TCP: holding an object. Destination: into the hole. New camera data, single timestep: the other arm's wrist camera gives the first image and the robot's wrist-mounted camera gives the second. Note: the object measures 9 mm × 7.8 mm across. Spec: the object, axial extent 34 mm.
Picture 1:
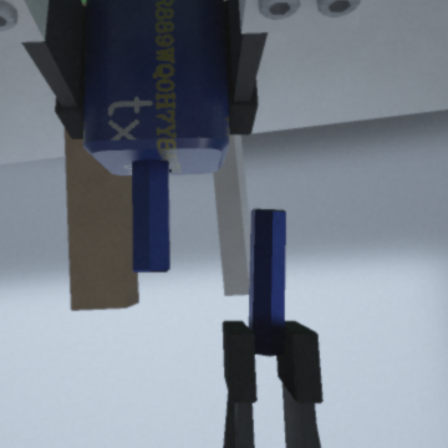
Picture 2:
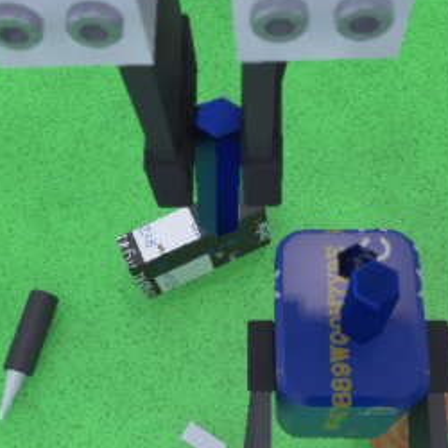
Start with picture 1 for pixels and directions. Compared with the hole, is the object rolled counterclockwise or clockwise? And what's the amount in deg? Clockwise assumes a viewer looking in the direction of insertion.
6° clockwise

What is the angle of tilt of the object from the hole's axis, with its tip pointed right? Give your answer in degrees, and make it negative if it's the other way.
+4

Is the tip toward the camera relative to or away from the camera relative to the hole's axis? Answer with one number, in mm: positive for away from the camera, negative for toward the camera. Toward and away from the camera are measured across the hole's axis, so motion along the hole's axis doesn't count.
+7.2

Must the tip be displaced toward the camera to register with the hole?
yes

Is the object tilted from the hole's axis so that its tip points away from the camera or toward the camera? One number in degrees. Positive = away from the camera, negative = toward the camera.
-4

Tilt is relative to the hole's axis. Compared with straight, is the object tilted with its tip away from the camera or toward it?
It's tilted with its tip toward the camera.
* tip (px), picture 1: (268, 209)
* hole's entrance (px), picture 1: (155, 171)
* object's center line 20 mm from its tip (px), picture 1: (266, 291)
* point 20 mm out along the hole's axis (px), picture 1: (156, 254)
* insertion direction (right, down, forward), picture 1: [-0.01, -0.98, 0.20]
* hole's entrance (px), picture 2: (357, 264)
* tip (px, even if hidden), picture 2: (219, 219)
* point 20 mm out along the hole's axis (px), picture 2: (369, 225)
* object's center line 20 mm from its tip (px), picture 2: (219, 165)
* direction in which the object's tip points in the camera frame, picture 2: [0.01, 0.45, 0.89]
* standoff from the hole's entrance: 9.3 mm
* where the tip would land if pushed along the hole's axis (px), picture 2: (222, 237)
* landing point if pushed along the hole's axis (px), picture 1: (266, 172)

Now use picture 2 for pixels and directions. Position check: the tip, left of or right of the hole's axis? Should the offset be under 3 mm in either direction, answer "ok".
left

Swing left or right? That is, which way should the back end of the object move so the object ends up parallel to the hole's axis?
left

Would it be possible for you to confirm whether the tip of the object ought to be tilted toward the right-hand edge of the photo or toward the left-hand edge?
It ought to be tilted toward the right-hand edge.
